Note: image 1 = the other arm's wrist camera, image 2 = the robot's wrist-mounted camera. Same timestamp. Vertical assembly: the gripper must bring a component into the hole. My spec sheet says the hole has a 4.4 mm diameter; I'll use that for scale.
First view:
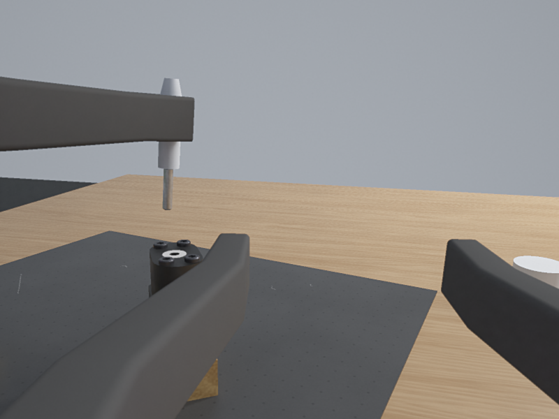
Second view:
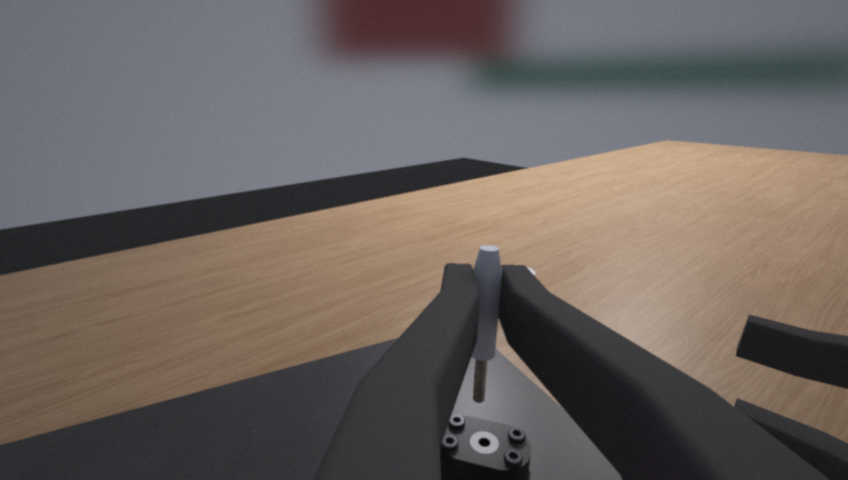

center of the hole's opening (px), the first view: [174, 254]
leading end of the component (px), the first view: [167, 209]
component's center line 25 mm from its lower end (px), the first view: [169, 150]
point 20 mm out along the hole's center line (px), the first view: [172, 209]
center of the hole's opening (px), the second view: [484, 442]
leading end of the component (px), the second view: [478, 400]
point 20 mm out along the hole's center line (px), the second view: [486, 396]
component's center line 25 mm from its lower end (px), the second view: [483, 334]
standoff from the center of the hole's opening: 19.4 mm
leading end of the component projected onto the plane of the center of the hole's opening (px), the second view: [476, 445]
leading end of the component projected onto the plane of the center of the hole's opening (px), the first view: [169, 252]

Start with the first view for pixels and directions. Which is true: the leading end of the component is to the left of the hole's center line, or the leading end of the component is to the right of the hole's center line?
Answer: left

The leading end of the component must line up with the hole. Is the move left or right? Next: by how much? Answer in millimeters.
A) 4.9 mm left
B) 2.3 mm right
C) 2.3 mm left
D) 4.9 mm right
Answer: B

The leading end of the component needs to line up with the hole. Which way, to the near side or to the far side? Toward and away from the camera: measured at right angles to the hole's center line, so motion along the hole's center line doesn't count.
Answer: near side

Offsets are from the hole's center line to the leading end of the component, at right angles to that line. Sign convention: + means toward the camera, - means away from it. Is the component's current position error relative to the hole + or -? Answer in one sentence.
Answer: The error is -.

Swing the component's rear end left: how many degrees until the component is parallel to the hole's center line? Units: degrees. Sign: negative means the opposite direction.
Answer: 4.0

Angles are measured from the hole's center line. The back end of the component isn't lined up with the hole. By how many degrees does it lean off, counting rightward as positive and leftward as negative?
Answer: +4.0°
